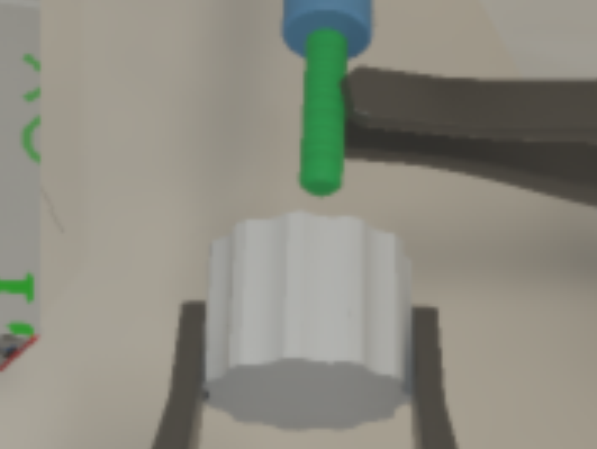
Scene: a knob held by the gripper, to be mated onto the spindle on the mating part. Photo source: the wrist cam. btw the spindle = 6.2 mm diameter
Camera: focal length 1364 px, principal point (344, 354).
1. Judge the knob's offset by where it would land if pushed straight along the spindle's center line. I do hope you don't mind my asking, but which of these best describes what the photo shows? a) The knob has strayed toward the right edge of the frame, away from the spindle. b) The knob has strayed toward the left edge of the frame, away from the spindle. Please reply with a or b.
b
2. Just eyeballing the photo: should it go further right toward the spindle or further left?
It should go further right.
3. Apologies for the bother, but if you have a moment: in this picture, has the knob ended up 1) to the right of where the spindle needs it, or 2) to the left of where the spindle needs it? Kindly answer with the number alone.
2
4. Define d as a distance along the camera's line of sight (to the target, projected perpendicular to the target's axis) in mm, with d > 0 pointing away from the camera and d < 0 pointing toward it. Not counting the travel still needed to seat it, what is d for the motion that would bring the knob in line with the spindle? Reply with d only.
14.5
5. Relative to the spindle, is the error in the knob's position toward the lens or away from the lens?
Toward the lens
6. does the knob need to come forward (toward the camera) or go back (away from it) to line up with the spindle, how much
back, 14.5 mm
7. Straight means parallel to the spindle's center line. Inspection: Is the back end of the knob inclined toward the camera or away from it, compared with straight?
The back end is inclined 4° away from the camera.
